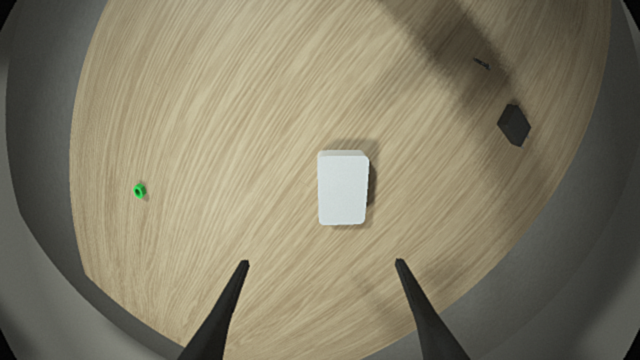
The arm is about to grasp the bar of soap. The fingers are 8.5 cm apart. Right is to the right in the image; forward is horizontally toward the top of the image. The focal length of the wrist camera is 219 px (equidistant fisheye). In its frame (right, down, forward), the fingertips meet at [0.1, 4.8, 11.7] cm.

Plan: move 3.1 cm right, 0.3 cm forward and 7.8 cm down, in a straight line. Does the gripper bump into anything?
No.

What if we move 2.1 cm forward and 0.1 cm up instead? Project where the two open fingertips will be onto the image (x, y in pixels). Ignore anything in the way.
[241, 234] and [403, 233]

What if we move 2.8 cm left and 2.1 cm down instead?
[219, 237] and [344, 241]
